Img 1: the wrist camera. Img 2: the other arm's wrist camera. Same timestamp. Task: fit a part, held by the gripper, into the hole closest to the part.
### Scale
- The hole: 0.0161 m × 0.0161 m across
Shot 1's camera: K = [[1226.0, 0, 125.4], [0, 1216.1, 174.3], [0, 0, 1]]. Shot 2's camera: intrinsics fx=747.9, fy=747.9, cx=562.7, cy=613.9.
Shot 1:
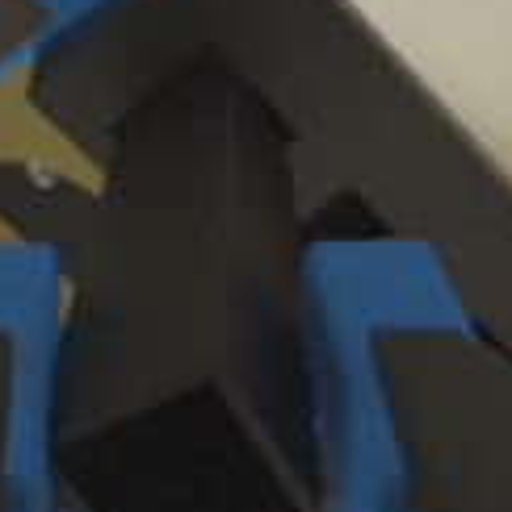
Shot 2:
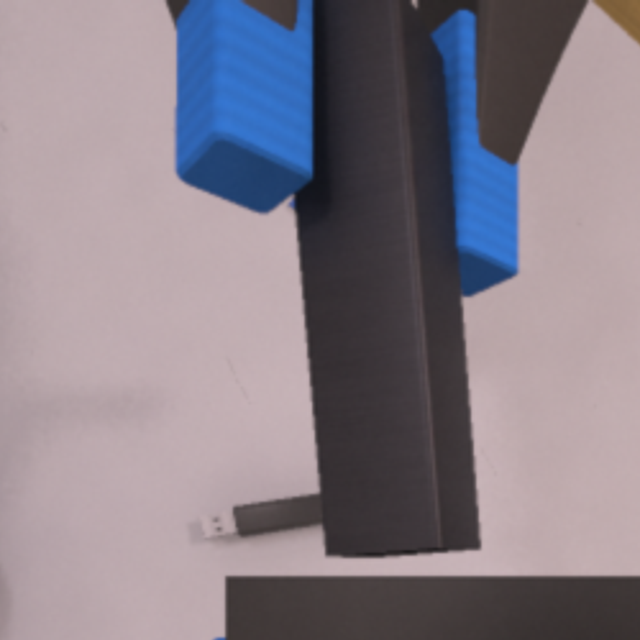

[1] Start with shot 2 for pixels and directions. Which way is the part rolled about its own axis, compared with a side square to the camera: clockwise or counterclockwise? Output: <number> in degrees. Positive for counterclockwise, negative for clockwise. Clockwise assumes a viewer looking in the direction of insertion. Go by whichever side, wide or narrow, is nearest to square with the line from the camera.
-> -24

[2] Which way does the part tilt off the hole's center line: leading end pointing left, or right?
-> right

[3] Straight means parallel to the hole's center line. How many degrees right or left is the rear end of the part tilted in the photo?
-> 5° left.

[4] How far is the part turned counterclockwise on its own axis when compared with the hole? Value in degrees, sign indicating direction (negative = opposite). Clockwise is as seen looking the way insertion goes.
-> -12

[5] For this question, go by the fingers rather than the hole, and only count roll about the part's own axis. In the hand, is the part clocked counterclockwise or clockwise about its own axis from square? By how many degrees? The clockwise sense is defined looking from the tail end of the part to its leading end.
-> 31° counterclockwise
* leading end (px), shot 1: x=205, y=145
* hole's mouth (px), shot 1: x=203, y=133
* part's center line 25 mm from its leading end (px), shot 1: x=197, y=241
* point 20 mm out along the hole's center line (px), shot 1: x=215, y=206
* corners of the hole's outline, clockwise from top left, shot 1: x=105, y=131, x=209, y=40, x=301, y=135, x=198, y=221
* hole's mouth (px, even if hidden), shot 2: x=407, y=581
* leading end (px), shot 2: x=407, y=553
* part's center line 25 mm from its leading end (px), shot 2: x=390, y=349
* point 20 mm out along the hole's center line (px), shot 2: x=407, y=421
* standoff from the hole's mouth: 3.6 mm
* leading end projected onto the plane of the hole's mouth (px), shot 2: x=407, y=581
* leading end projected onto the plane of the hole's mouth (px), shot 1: x=203, y=133
